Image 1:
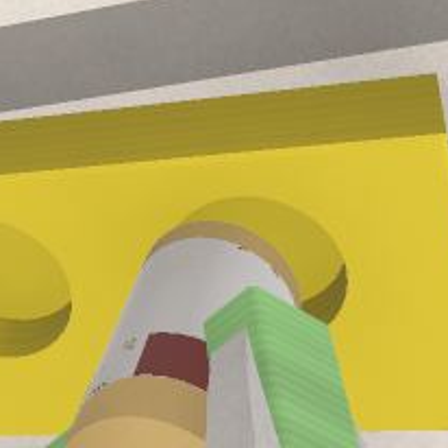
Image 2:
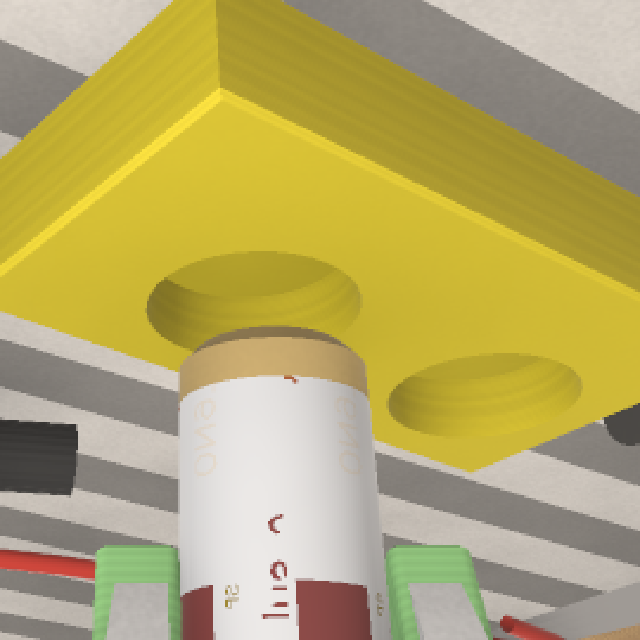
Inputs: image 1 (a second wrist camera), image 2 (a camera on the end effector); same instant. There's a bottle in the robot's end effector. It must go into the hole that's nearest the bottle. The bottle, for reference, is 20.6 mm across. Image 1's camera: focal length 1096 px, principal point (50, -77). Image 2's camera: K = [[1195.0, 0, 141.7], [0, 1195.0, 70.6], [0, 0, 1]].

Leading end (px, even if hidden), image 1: (222, 284)
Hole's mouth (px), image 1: (254, 274)
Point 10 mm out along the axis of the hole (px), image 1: (248, 325)
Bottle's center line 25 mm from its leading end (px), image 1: (182, 412)
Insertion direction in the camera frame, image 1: [0.24, -0.35, 0.91]
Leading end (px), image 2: (271, 354)
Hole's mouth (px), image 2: (253, 308)
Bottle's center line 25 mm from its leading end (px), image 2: (282, 594)
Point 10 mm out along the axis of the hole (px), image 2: (259, 392)
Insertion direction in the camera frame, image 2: [0.00, -0.76, 0.65]
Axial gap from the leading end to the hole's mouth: 3.8 mm
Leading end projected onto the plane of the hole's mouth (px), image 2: (268, 323)
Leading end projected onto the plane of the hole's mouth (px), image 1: (225, 265)

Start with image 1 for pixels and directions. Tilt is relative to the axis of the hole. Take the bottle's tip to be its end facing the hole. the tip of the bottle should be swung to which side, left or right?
left

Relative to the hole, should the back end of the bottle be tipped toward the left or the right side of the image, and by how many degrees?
Toward the right side, 5 degrees

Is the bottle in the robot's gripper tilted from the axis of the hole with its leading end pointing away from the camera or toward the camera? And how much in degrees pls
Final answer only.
Away, 5°

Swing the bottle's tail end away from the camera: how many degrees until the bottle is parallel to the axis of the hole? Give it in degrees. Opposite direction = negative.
+5

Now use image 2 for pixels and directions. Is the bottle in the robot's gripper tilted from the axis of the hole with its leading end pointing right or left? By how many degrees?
Right, 1°

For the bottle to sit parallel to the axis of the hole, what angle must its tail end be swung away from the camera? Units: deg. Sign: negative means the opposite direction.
-6

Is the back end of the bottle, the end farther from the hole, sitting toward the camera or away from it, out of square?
Away from it
